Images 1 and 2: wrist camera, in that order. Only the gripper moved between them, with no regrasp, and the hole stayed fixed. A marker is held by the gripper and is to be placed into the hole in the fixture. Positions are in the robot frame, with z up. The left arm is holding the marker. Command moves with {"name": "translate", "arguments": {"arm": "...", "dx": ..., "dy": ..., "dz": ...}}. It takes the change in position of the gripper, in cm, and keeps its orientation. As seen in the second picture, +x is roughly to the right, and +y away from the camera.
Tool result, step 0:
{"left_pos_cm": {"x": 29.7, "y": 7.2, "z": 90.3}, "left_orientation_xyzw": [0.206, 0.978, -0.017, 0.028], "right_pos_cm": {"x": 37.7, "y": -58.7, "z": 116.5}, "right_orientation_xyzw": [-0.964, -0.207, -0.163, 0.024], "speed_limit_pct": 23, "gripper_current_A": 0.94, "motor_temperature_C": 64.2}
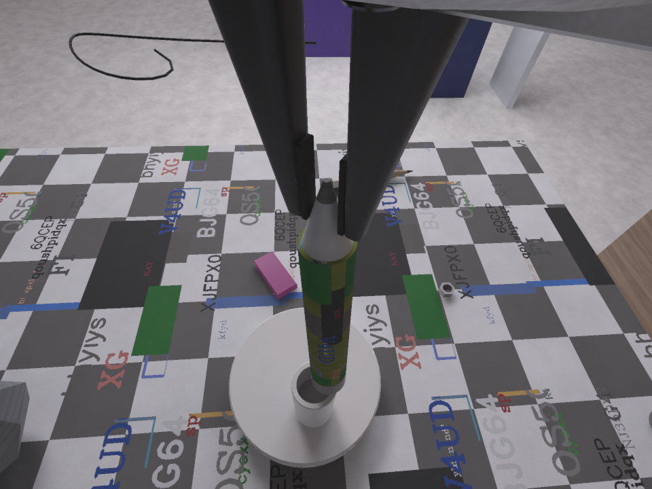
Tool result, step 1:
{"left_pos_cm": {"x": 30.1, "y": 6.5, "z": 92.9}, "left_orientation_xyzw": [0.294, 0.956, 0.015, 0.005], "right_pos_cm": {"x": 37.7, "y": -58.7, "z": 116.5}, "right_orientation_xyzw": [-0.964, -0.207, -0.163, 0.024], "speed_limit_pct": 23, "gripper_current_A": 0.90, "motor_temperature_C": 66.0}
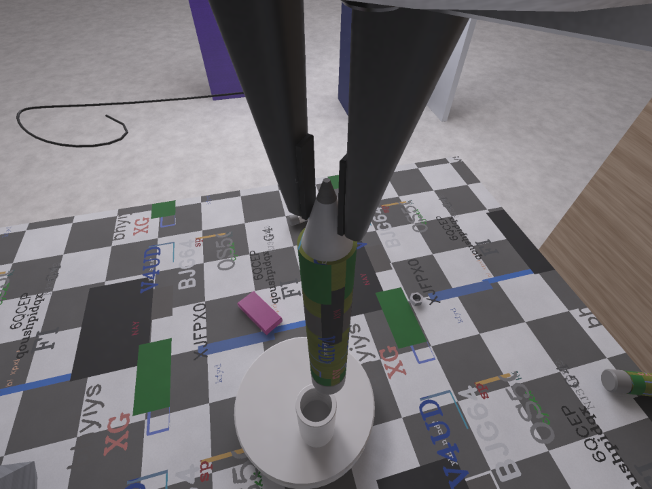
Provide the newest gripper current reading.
0.90 A

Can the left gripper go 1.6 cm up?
{"name": "translate", "arguments": {"arm": "left", "dx": 0.0, "dy": 0.0, "dz": 1.6}}

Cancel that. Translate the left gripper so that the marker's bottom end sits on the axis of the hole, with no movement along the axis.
{"name": "translate", "arguments": {"arm": "left", "dx": -0.6, "dy": -0.3, "dz": 0.0}}

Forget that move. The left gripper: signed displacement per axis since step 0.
{"x": 0.4, "y": -0.7, "z": 2.6}

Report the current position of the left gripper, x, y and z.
{"x": 30.1, "y": 6.5, "z": 92.9}
